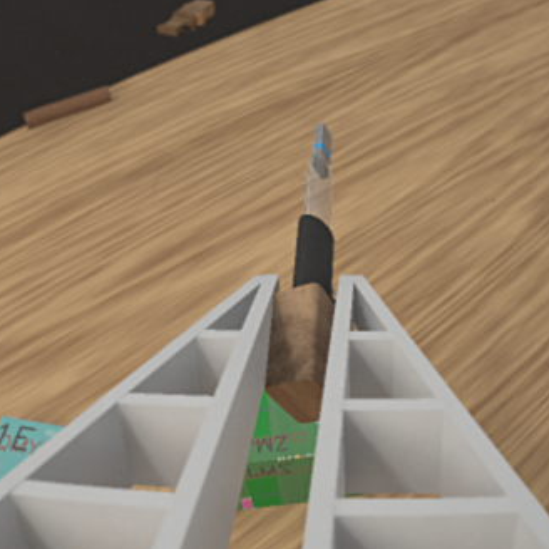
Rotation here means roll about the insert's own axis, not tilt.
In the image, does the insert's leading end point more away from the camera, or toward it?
Away
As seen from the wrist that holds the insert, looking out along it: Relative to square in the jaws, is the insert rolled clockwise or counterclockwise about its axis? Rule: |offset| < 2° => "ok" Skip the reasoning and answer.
Counterclockwise
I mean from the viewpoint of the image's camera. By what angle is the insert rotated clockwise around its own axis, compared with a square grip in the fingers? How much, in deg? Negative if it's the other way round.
-23
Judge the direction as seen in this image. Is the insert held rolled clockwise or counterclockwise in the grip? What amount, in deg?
Counterclockwise, 23°
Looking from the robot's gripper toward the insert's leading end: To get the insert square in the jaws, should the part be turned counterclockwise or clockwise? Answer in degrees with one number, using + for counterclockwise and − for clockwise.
-23
